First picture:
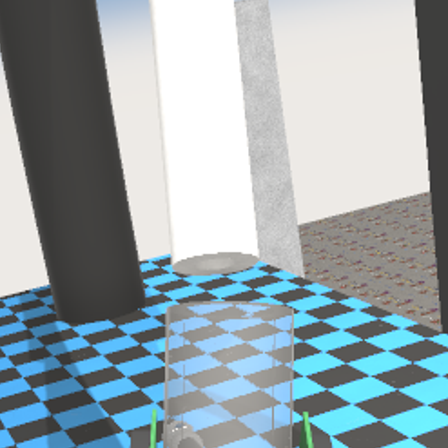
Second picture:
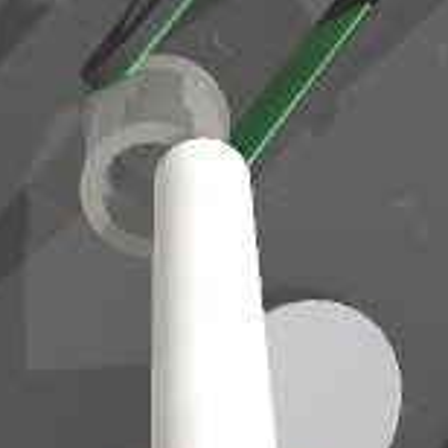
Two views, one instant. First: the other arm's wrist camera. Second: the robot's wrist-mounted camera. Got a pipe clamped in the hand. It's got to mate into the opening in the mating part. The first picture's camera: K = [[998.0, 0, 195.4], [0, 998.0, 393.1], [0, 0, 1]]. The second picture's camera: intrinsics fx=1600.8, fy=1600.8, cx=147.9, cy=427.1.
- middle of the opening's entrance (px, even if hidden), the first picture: (230, 310)
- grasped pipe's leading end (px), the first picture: (215, 264)
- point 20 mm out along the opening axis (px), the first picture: (232, 177)
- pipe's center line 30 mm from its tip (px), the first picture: (197, 63)
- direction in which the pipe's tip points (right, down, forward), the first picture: [0.09, 0.99, -0.13]
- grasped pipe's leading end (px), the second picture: (202, 182)
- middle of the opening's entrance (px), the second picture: (151, 191)
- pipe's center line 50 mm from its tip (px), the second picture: (211, 401)
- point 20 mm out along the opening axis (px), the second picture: (146, 246)
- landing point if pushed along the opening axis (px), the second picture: (202, 168)
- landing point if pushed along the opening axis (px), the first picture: (214, 303)
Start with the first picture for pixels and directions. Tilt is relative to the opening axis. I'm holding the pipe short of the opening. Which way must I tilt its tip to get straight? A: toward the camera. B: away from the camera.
B
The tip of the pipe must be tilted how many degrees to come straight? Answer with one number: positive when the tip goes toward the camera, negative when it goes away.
-4°
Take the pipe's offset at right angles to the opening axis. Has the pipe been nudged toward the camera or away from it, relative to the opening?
Toward it
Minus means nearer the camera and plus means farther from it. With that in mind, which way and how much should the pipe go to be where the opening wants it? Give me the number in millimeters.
+7 mm
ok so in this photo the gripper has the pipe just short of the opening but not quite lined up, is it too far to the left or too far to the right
too far to the left
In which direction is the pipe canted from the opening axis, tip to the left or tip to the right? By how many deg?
right, 6 degrees
